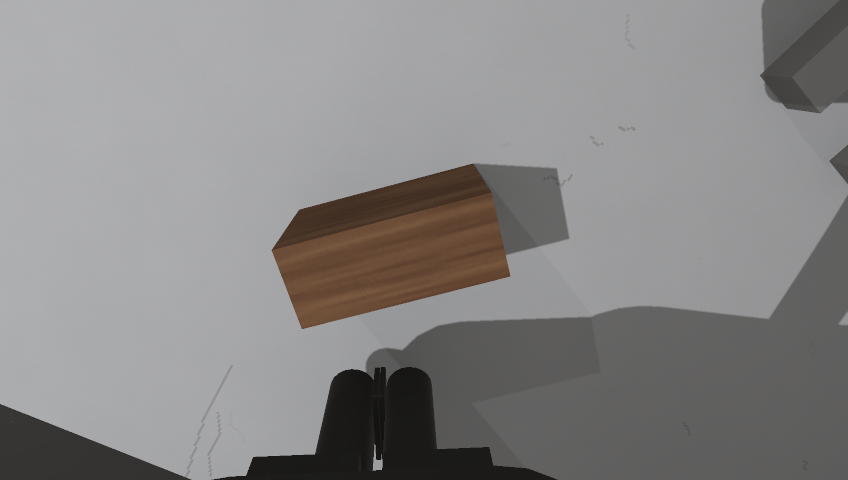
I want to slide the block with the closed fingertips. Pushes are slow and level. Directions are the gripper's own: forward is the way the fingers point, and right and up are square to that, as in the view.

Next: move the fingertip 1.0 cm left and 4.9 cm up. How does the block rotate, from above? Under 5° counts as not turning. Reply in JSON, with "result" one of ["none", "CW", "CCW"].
{"result": "CW"}
